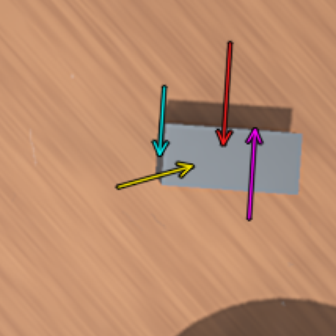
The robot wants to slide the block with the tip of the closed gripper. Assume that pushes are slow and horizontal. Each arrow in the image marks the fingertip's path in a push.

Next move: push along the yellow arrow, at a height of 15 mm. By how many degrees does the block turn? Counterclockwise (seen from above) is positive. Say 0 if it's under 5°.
0
